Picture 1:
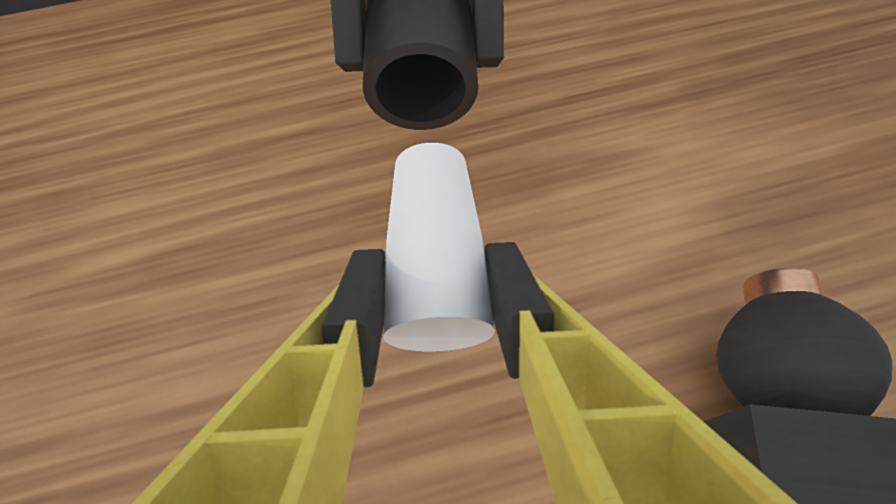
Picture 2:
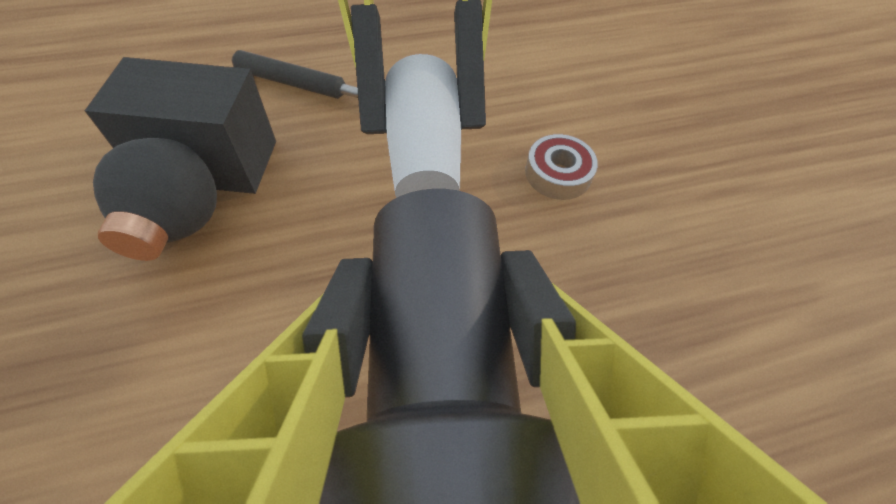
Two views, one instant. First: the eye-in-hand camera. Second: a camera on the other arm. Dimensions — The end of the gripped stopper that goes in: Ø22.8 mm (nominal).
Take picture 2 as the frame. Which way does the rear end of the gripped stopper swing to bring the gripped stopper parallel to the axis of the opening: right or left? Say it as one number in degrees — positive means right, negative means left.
1

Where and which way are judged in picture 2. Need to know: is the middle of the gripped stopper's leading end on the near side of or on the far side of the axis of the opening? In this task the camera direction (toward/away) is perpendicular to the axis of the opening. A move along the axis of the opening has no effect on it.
far side

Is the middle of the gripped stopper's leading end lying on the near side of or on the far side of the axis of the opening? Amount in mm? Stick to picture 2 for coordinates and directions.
far side, 8.1 mm
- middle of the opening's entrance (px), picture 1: (420, 90)
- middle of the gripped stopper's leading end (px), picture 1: (430, 165)
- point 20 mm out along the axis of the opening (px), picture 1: (422, 151)
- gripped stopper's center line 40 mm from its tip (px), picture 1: (438, 311)
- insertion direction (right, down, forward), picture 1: [-0.04, -0.89, 0.46]
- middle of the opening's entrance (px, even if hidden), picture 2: (435, 228)
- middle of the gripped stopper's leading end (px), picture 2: (427, 192)
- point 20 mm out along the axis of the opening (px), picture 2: (432, 167)
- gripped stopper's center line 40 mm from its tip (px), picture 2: (422, 97)
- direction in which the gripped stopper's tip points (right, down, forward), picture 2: [0.07, 0.84, -0.54]
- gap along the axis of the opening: 18.3 mm
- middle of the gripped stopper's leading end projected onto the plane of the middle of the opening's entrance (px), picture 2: (429, 246)
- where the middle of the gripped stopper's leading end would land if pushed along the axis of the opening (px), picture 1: (428, 112)
